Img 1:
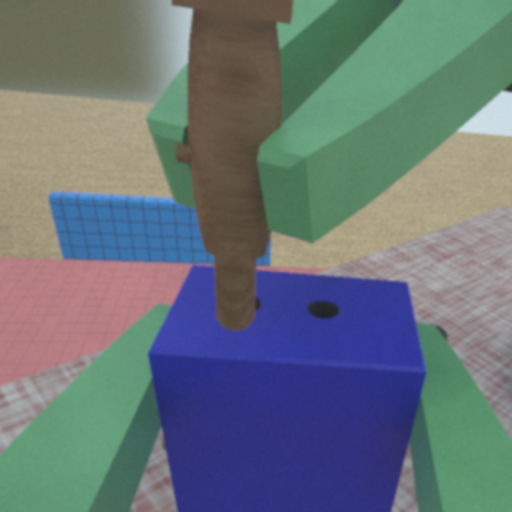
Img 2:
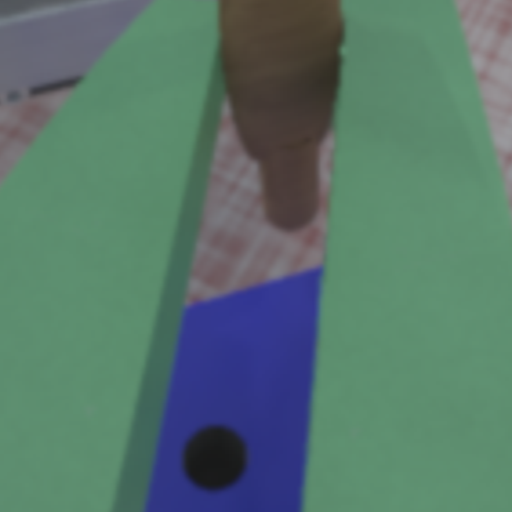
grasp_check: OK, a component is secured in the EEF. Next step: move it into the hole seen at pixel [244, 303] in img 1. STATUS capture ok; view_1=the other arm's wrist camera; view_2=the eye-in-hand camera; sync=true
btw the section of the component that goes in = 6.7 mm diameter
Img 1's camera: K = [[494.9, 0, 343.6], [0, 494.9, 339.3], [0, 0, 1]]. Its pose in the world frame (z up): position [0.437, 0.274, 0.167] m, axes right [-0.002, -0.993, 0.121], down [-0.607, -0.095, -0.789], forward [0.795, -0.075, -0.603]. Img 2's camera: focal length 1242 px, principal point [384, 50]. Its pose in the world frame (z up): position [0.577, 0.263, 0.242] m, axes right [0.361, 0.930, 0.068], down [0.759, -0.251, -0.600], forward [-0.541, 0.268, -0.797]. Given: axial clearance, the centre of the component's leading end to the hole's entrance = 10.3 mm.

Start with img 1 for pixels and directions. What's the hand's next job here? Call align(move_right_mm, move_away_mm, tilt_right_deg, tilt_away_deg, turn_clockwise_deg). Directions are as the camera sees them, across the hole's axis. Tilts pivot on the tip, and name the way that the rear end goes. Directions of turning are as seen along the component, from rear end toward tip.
align(1.9, 21.4, -2, 4, 0)

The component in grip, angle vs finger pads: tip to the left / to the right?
left
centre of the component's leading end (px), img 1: [235, 321]
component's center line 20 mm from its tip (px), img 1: [235, 218]
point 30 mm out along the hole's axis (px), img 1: [240, 169]
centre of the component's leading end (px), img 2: [291, 211]
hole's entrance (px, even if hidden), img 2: [363, 407]
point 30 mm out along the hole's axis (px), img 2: [390, 289]
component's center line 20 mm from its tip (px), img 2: [285, 108]
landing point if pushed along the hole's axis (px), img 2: [288, 253]
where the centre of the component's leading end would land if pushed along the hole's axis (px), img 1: [237, 365]
